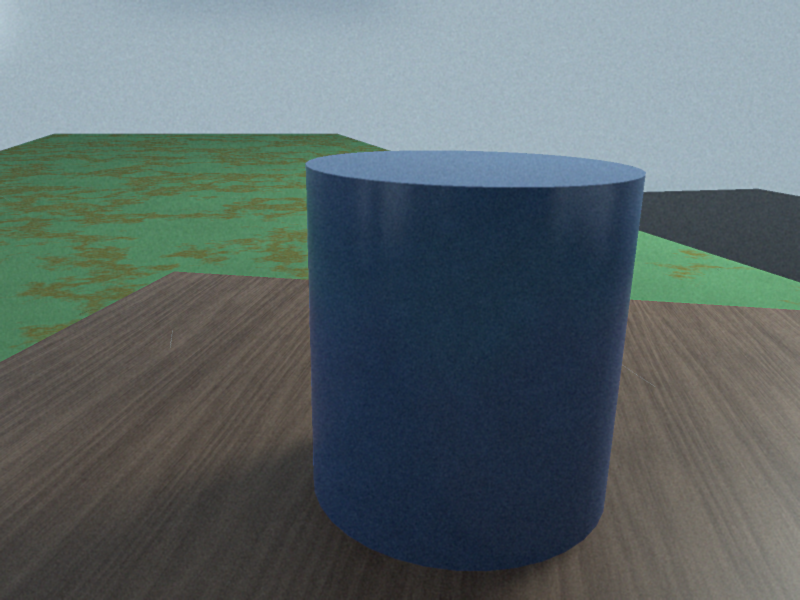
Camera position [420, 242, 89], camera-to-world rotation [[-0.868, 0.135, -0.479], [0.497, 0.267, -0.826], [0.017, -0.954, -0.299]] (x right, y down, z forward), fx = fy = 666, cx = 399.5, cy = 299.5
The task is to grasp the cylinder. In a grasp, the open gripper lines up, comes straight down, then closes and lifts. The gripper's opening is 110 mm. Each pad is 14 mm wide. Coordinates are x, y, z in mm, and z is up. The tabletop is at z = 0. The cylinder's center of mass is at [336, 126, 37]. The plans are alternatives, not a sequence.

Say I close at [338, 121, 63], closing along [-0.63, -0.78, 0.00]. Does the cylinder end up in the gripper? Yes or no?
Yes

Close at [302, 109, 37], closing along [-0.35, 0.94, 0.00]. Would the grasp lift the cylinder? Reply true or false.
false

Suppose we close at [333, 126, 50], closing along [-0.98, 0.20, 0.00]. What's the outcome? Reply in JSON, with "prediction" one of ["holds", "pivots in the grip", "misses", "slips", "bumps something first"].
{"prediction": "holds"}

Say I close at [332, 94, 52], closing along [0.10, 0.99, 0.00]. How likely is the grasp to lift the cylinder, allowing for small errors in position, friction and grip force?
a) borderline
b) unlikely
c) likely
b

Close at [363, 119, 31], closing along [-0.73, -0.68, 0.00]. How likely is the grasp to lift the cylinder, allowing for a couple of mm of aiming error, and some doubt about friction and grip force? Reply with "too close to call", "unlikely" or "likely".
too close to call

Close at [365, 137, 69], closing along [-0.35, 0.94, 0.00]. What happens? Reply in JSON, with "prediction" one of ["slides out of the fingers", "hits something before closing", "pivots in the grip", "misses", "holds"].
{"prediction": "slides out of the fingers"}

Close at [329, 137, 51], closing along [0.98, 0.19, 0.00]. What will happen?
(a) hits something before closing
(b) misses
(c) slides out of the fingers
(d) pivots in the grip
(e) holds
e

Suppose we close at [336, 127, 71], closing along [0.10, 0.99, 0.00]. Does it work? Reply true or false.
true
